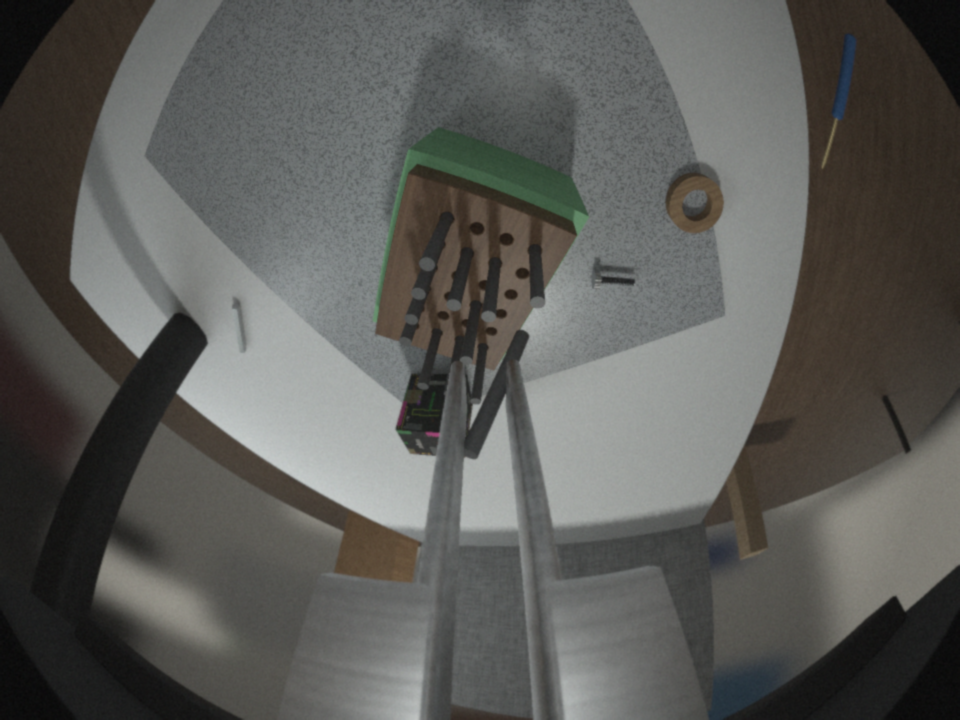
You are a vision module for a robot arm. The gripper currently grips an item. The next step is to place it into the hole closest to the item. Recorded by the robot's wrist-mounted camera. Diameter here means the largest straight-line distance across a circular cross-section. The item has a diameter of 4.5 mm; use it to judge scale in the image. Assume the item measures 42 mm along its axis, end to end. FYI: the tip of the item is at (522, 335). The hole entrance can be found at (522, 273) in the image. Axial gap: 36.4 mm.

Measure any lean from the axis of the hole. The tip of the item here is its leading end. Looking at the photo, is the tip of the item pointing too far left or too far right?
It's pointing too far right.
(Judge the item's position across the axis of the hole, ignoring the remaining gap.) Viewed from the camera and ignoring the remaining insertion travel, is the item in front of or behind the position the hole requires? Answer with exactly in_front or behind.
in_front
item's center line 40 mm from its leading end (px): (472, 446)
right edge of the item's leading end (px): (529, 336)
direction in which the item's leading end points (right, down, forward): [0.37, -0.70, 0.62]
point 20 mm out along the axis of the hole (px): (522, 305)
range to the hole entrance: 13.2 cm
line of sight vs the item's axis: 45°
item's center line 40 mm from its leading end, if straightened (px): (518, 456)
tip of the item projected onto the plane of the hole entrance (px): (522, 270)
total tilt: 16°
